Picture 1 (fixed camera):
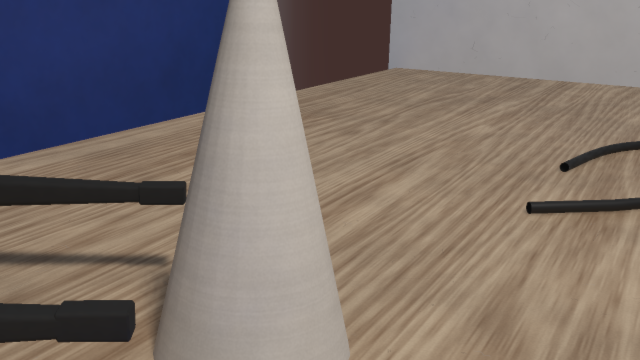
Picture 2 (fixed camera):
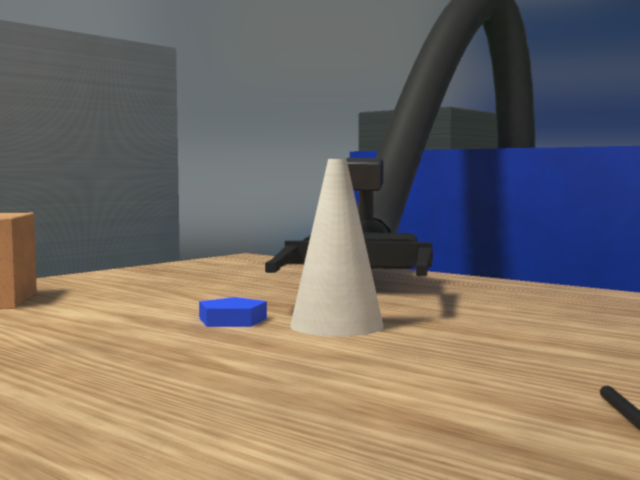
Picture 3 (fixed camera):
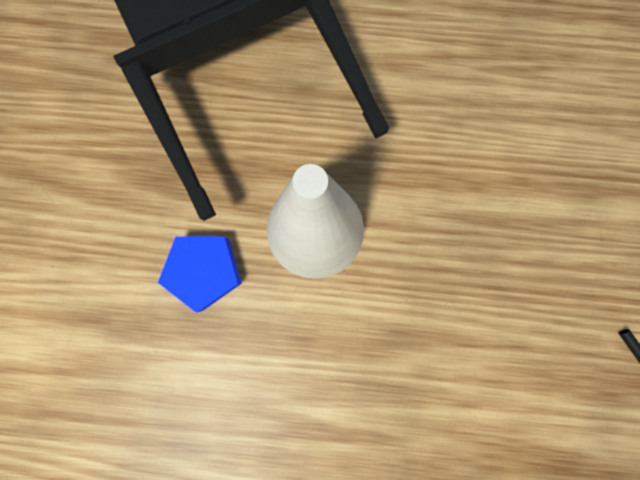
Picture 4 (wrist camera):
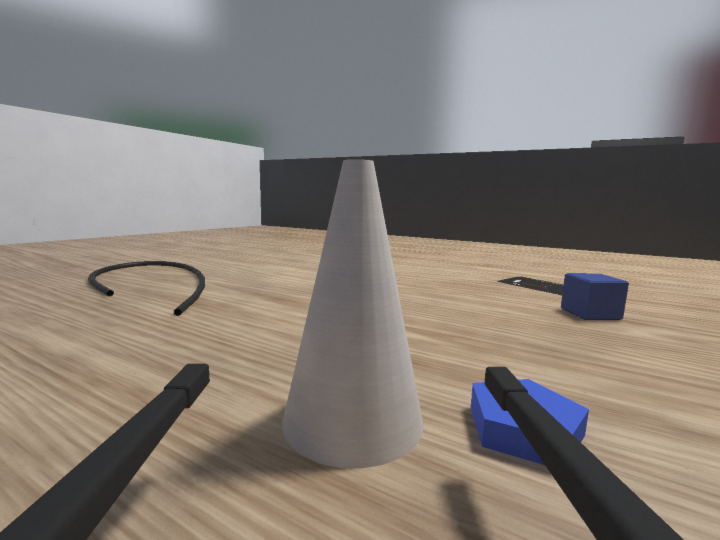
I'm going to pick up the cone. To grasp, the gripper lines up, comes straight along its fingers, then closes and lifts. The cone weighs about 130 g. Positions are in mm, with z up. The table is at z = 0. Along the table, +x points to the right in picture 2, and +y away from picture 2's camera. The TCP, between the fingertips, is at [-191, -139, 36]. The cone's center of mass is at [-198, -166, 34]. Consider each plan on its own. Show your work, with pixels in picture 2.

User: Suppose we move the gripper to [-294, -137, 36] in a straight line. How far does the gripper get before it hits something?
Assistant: Path of the gripper's tip: [344, 269] to [201, 268]
Height above the table: 36 mm to 36 mm
After 44 mm, a finger hits the cone at [353, 274].
Answer: About 44 mm

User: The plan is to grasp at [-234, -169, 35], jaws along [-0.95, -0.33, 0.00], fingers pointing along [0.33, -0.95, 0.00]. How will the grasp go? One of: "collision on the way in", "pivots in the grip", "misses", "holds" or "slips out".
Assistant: Open fingertips: [209, 278] and [353, 271]
Their height above the table: 35 mm
Way in: a finger hits the cone at [348, 274].
Answer: collision on the way in

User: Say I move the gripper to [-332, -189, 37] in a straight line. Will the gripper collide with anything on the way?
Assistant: Path of the gripper's tip: [344, 269] to [129, 277]
Height above the table: 36 mm to 37 mm
After 36 mm, a finger hits the cone at [369, 276].
Answer: Yes

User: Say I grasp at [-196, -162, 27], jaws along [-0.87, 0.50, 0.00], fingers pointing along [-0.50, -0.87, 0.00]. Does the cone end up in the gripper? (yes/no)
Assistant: Open fingertips: [277, 280] and [407, 291]
Their height above the table: 27 mm
Way in: clear.
The fingers overlap it by 21 mm from their tips.
Width at the pads: 50 mm
Once gripped, the pads press on it about 15° from head-on.
Weight: about 130 g
Center of mass: [337, 276]
The pads can hold that.
Answer: yes

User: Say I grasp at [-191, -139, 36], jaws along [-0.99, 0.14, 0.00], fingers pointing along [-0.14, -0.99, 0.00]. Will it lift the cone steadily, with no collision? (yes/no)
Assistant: Open fingertips: [276, 267] and [415, 270]
Their height above the table: 36 mm
Way in: clear.
Between the pads: nothing. They close 4 mm short of it.
Answer: no

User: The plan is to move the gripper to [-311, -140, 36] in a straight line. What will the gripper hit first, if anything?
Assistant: Path of the gripper's tip: [344, 269] to [176, 269]
Height above the table: 36 mm to 36 mm
After 43 mm, a finger hits the cone at [355, 274].
Answer: The cone
